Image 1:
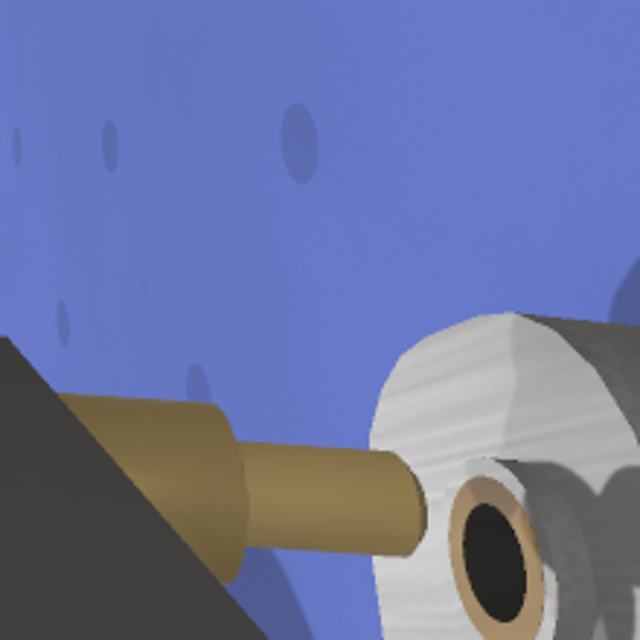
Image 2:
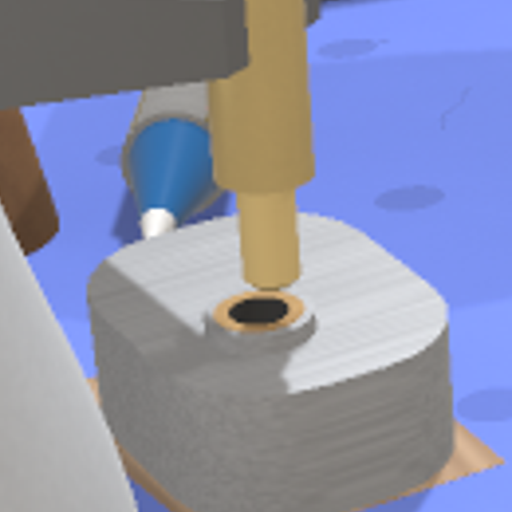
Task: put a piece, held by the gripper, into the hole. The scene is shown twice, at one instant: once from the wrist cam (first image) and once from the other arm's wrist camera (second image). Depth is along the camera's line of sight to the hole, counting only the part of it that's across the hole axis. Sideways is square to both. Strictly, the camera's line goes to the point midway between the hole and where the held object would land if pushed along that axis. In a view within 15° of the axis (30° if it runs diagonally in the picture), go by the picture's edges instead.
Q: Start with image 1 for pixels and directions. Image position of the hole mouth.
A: (493, 561)

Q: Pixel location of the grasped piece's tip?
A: (410, 504)

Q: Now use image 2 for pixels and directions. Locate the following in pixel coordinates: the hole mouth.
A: (259, 311)

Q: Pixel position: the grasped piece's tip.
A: (272, 283)

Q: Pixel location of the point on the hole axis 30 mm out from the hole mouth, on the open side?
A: (230, 17)

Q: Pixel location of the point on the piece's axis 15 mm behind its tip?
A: (261, 134)

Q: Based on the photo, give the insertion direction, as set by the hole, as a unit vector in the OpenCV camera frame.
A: [0.03, 0.87, 0.50]

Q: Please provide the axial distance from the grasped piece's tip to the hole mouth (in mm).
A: 3.9

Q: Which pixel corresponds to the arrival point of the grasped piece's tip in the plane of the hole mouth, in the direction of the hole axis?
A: (275, 320)

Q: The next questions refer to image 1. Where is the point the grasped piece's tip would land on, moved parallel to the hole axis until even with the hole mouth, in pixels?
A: (479, 512)

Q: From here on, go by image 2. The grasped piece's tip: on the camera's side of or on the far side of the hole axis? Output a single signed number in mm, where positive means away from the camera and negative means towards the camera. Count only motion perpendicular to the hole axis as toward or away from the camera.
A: -2.1

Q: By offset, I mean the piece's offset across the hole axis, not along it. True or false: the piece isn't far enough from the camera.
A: True

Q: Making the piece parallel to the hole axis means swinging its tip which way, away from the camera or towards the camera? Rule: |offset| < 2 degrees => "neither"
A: away

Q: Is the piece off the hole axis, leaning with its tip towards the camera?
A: yes
